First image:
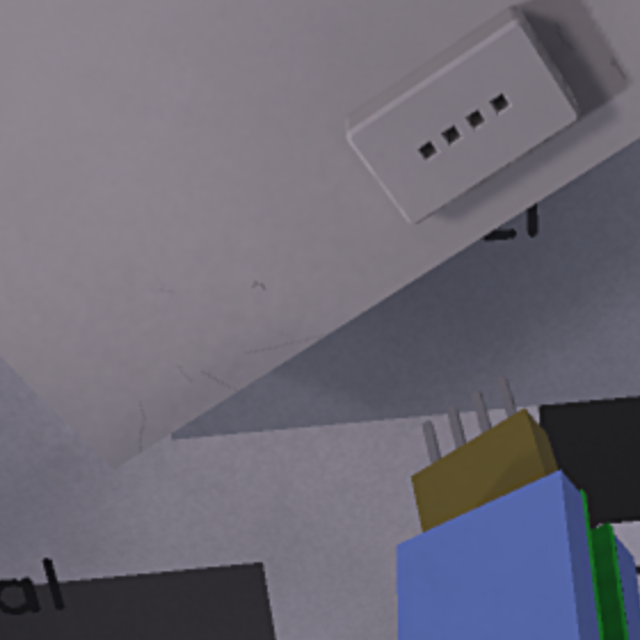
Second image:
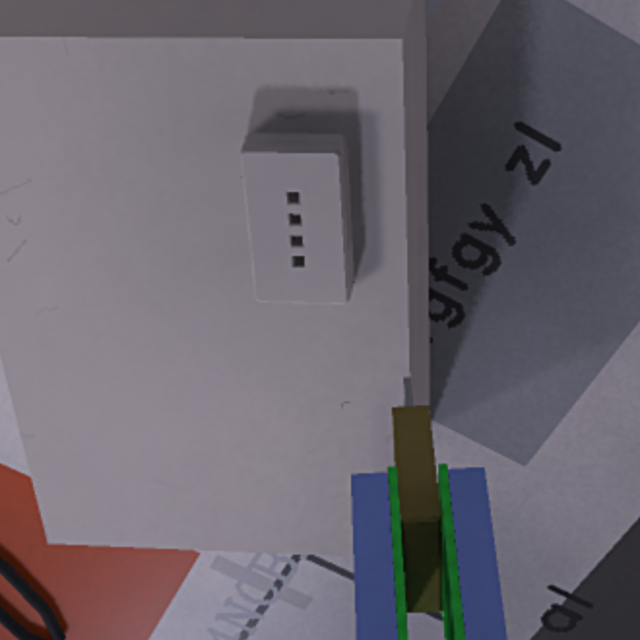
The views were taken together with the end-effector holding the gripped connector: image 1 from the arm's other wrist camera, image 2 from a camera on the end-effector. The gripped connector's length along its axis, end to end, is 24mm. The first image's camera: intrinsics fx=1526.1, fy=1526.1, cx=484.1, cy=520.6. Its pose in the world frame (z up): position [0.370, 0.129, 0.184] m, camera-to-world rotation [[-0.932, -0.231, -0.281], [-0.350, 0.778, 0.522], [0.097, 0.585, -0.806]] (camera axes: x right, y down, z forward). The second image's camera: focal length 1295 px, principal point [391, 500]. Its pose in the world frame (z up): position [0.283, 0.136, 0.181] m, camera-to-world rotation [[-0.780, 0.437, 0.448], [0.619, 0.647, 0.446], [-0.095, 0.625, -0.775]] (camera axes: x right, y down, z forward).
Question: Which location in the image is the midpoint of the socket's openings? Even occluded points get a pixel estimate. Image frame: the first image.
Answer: [464, 127]

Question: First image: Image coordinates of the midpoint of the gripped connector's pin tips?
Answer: [464, 402]

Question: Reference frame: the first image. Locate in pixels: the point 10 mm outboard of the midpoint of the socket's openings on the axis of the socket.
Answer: [474, 172]

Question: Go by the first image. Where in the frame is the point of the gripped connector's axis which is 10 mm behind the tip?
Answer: [484, 477]

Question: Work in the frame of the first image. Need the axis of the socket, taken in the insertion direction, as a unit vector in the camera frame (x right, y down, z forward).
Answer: [-0.10, -0.58, 0.81]

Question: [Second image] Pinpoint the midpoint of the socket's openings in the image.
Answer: [296, 230]

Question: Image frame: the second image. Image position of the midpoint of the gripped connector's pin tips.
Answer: [408, 411]

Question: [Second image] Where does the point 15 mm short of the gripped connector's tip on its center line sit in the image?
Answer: [416, 503]

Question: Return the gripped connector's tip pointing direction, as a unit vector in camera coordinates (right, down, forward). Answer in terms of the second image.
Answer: [-0.04, -0.62, 0.78]

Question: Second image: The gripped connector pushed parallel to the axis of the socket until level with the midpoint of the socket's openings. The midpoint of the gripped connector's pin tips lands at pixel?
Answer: [422, 318]

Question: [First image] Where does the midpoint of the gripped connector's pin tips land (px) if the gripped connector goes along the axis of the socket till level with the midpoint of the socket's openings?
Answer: [447, 301]

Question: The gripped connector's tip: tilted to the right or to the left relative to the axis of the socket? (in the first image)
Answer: Left

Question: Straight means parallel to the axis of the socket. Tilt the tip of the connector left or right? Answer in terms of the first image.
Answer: Right

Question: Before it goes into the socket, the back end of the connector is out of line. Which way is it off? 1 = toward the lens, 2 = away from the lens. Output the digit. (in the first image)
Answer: 2

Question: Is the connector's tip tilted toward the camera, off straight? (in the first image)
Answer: Yes.

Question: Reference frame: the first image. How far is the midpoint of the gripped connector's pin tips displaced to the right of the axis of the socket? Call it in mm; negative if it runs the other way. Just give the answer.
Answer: -4.5

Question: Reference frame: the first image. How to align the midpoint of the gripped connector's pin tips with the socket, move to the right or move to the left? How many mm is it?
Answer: 4.5 mm right

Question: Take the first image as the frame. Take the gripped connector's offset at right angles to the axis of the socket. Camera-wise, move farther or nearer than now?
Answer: Nearer
